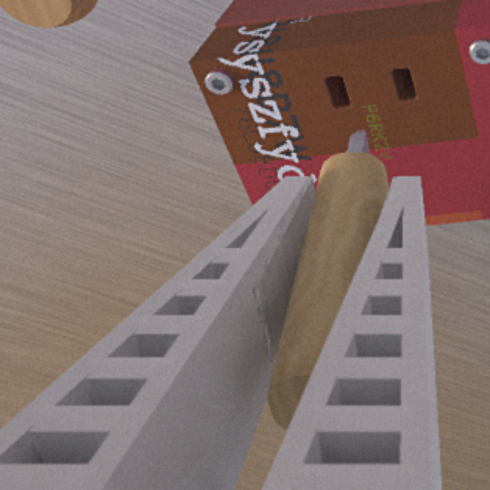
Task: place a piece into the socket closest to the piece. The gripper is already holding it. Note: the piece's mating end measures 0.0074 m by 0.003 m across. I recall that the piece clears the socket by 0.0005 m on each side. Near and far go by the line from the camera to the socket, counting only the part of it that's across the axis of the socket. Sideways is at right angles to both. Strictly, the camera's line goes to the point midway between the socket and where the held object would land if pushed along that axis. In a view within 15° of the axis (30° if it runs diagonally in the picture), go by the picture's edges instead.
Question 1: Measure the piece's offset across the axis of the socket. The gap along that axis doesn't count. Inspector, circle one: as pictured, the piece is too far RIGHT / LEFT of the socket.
Left

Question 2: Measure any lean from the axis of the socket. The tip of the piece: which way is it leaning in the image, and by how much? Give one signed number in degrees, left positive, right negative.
6°

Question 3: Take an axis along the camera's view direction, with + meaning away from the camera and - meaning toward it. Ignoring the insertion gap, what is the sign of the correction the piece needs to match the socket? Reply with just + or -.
+

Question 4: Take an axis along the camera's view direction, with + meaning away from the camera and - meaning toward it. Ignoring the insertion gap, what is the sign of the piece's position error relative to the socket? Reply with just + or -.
-

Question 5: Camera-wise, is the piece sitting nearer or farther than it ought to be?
nearer

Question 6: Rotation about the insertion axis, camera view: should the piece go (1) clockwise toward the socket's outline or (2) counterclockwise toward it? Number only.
2

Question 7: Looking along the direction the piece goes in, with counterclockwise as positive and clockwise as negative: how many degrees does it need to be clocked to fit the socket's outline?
7°
